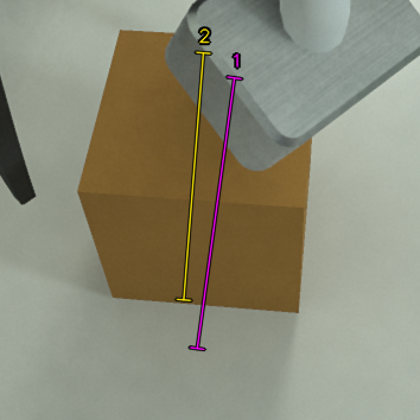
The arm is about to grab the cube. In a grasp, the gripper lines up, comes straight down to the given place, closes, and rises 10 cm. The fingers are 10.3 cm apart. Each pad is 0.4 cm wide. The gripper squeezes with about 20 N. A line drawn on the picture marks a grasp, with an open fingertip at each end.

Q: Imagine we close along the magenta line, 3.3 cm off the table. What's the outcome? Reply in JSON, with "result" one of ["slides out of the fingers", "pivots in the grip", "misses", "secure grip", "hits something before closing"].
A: {"result": "secure grip"}
